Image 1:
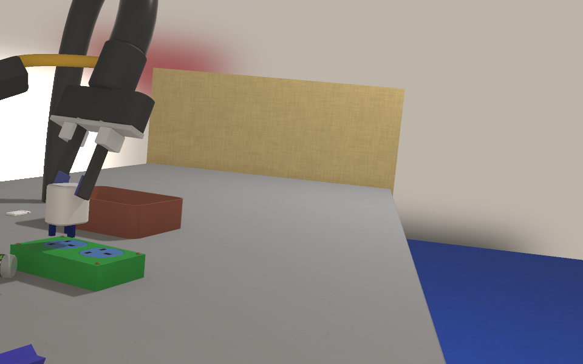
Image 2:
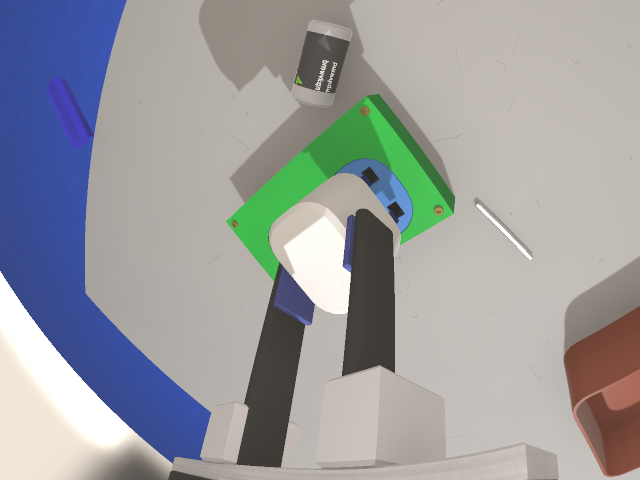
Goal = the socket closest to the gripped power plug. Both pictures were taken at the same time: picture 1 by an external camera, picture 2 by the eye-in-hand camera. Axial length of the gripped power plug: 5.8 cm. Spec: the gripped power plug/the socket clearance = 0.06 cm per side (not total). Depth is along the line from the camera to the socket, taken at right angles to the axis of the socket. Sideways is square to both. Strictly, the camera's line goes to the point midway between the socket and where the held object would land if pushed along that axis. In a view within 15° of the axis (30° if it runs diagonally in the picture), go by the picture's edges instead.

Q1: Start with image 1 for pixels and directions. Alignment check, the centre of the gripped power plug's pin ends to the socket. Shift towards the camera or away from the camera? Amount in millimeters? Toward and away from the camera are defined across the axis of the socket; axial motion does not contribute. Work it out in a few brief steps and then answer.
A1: Image 1: leading end at (66,236), socket at (65,244)
Image 2: leading end at (364,208), socket at (369,202)
Let g be the gap along the axis, d the offset away from image 1's camera, and s the offset to the right in image 1
s ≈ 0.0 mm
In image 1 it looks 9.0 mm out along the axis: 0.97 g + 0.22 d = 9.0
In image 2 it looks 0.0 mm across the axis (right is positive): 0.87 d + 0.5 s = 0.0
Solving: g = 9.3 mm, d = 0.0 mm
So: 0.0 mm

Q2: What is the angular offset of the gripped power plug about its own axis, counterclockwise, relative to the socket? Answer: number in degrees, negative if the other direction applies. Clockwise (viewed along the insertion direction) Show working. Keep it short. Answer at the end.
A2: Across its leading end, its midline runs from (55,237) to (75,234)
Matched to the socket, that would run from (55,237) to (75,234)
So it's rolled about 0°
So: 0
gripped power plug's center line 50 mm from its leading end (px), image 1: (68,191)
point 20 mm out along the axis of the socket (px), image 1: (66,226)
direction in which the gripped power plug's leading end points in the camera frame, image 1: [-0.10, 0.99, 0.09]
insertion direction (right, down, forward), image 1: [-0.09, 0.99, 0.09]
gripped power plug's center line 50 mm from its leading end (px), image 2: (328,254)
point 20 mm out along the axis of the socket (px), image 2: (358,216)
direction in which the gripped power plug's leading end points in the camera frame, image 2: [0.38, -0.42, 0.82]
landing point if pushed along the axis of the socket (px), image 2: (369,202)
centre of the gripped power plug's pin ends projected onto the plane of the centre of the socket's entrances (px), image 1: (65,244)
